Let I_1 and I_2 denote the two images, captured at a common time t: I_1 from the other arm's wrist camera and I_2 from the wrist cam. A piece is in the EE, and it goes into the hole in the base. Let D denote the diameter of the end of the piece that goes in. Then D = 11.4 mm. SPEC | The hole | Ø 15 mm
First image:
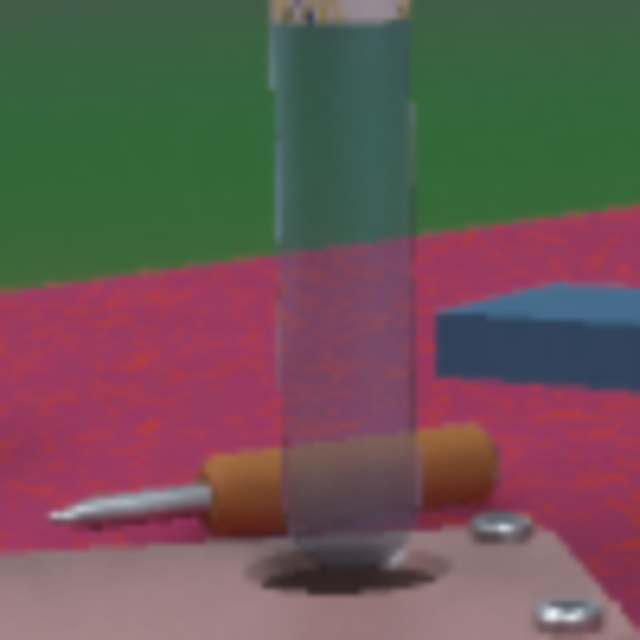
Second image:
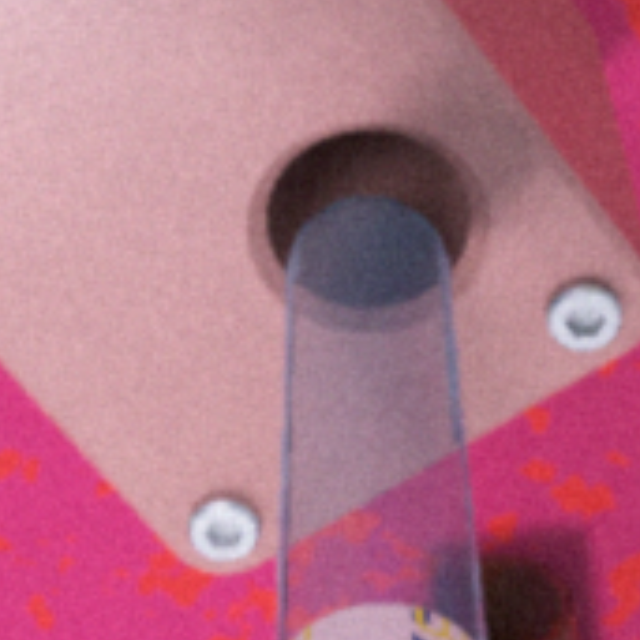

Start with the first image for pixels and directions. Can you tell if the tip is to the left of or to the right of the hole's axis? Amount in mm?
Right, 0.3 mm
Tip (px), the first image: (351, 568)
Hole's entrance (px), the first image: (347, 569)
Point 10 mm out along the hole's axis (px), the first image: (345, 451)
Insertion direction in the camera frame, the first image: [0.02, 1.00, 0.05]
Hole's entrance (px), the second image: (368, 229)
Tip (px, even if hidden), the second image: (366, 236)
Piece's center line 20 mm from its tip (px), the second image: (372, 400)
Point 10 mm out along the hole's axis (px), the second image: (370, 306)
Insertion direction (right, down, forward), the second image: [0.00, -0.39, 0.92]
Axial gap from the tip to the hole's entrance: 0.2 mm
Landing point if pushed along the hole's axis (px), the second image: (366, 235)
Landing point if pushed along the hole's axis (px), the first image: (351, 570)
